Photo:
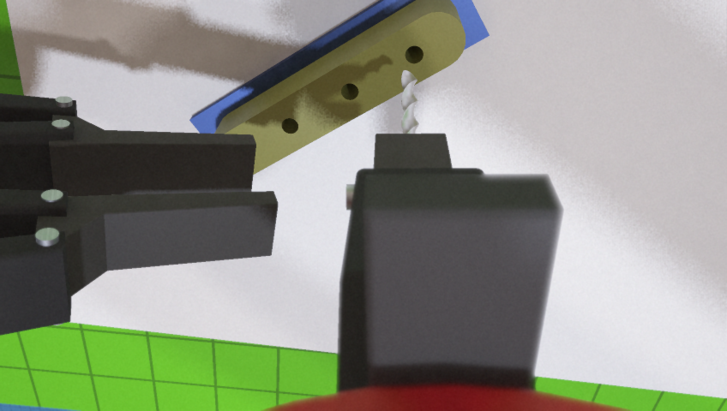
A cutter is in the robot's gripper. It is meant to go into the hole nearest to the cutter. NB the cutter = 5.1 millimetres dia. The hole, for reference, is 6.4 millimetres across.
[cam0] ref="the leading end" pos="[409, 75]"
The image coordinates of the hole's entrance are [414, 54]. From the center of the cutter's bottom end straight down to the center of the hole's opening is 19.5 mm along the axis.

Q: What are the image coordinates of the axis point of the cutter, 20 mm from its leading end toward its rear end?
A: [410, 108]
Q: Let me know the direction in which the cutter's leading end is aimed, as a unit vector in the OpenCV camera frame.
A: [0.04, -0.65, 0.76]
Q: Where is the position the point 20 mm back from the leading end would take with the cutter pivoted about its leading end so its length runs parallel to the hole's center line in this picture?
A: [410, 99]
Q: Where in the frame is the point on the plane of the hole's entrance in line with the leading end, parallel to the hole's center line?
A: [407, 56]
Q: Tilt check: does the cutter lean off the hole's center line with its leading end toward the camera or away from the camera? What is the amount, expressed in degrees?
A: Toward, 8 deg
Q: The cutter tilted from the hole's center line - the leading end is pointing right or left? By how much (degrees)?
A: Right, 1 deg
